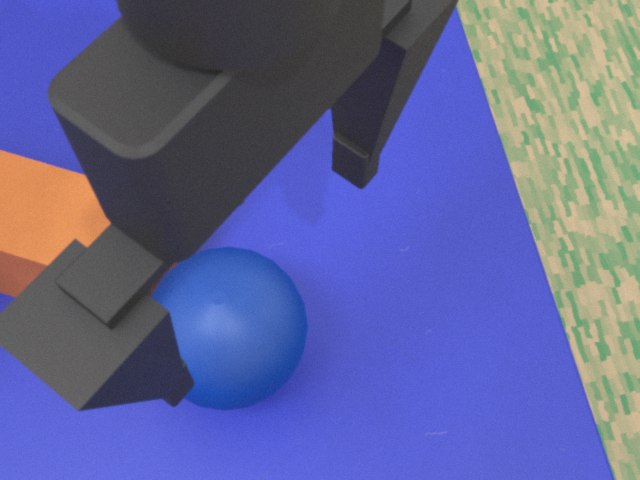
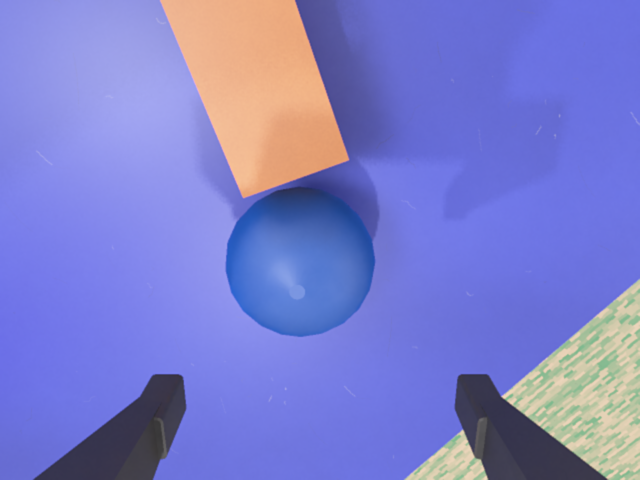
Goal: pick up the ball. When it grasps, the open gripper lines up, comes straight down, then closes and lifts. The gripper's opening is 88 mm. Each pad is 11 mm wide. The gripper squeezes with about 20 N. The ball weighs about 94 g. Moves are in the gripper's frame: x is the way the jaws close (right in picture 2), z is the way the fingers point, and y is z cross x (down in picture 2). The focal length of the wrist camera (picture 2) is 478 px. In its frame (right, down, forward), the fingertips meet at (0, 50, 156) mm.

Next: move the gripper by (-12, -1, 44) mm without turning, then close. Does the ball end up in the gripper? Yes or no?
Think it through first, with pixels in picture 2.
Open fingertips: (183, 325) and (396, 325)
Their height above the table: 60 mm
Way in: clear.
The fingers overlap it by 5 mm from their tips.
They meet a corner or a slope.
That's too steep for friction to hold.
Answer: No
